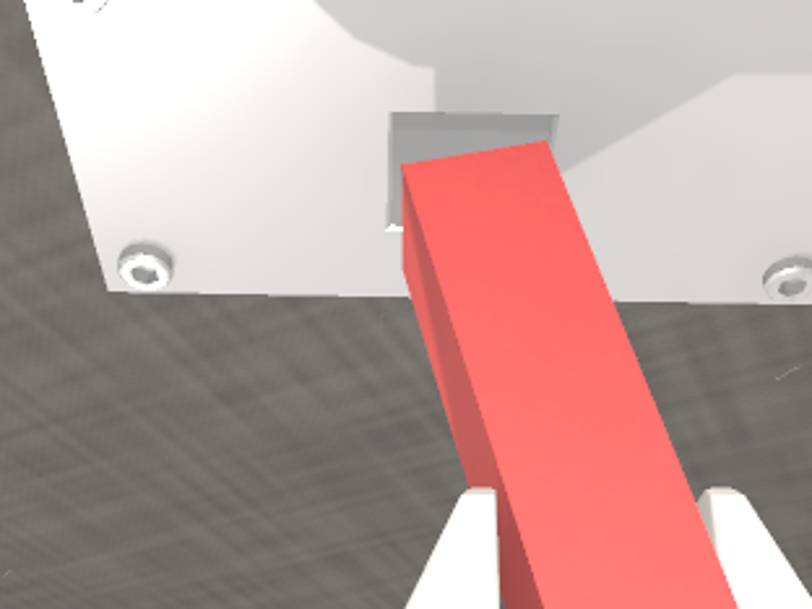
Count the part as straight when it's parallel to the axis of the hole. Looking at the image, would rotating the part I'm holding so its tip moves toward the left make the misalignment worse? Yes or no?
Yes
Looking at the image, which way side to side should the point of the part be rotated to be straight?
Right
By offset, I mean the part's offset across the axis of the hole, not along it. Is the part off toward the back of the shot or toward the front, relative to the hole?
Toward the front
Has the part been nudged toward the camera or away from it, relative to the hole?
Toward it
